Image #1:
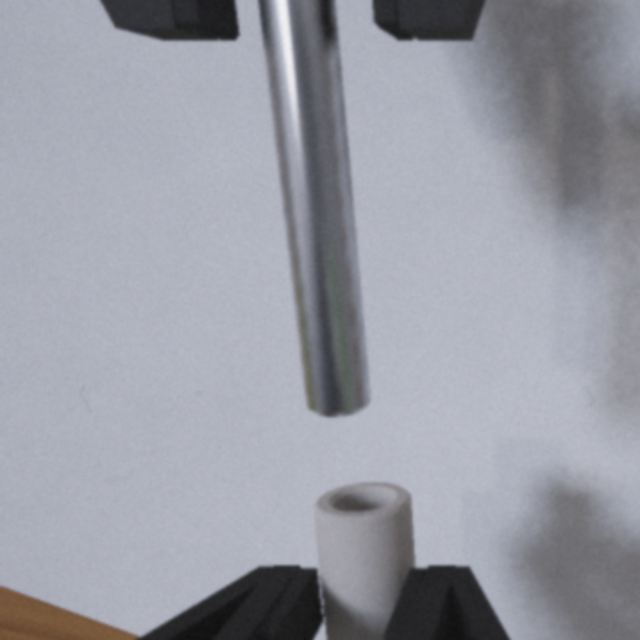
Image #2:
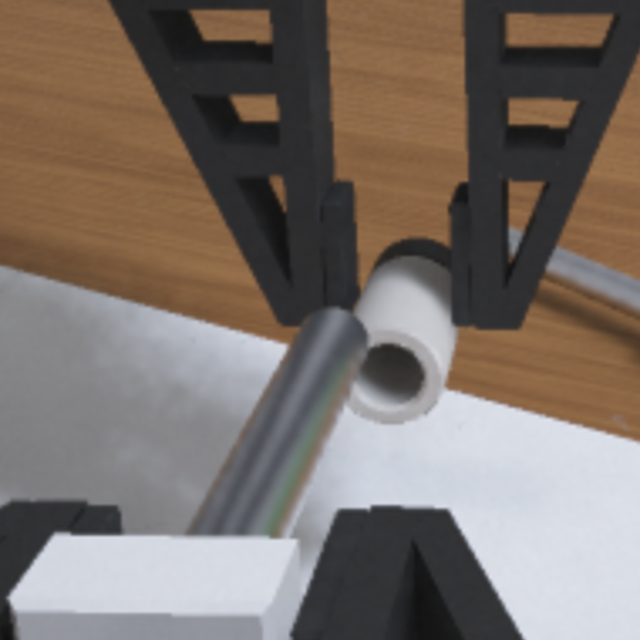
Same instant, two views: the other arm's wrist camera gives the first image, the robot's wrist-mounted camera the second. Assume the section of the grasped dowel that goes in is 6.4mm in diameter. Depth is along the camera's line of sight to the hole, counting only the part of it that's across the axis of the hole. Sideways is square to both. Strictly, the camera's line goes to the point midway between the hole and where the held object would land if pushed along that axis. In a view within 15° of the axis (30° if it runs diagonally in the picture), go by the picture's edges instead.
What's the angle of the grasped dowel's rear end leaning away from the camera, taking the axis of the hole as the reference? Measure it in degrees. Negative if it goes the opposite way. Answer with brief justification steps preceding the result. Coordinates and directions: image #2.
Leading end at x=334, y=338
30 mm back along its center line: x=249, y=512
If it were straight, that would be at x=250, y=531
The difference has a component of 17.7 px nearer to the camera
At about 12.05 px/mm, that's 17.7 / 12.05 = 1.5 mm
Its rear end leans asin(1.5 / 30) = 3° that way, so its leading end points further from the camera
Final answer: -3
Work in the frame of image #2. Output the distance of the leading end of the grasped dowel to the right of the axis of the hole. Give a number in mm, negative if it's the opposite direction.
-6.0
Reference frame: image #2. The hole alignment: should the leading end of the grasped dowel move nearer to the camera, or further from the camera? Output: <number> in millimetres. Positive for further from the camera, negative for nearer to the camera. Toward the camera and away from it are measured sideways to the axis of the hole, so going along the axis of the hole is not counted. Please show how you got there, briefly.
Image #2: leading end at x=334, y=338, hole at x=388, y=377
Image #1: leading end at x=339, y=409, hole at x=363, y=498
Let g be the gap along the axis, d the offset away from image #2's camera, and s the offset to the right in image #2
s ≈ -6.0 mm
In image #2 it looks -1.9 mm out along the axis: 0.49 g + 0.87 d + 0.04 s = -1.9
In image #1 it looks 9.1 mm out along the axis: 0.93 g + 0.3 d + 0.23 s = 9.1
Solving: g = 14.5 mm, d = -10.1 mm
Final answer: +10.1
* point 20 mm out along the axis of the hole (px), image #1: x=350, y=334
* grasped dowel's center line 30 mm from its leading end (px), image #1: x=306, y=87
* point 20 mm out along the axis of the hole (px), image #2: x=352, y=484
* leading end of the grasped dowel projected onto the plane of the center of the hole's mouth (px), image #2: x=363, y=271
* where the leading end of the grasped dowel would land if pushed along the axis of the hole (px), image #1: x=351, y=541
